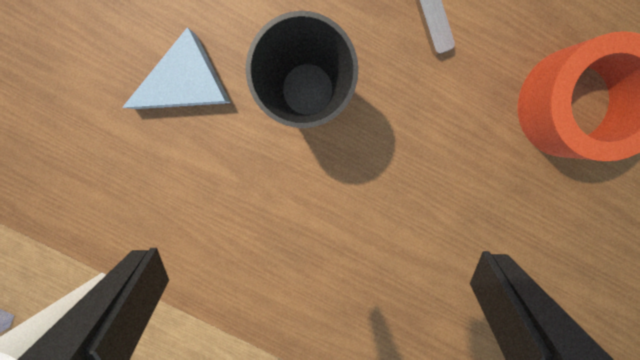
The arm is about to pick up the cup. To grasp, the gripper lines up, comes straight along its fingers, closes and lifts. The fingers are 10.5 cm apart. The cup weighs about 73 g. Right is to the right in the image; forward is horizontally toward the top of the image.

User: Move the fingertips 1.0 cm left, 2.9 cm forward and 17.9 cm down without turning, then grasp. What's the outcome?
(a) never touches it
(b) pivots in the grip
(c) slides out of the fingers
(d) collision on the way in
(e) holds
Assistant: a

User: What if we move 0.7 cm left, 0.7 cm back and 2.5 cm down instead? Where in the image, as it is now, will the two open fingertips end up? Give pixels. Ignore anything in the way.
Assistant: (179, 255) and (429, 258)

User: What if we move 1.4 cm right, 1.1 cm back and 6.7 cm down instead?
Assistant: (249, 233) and (439, 235)
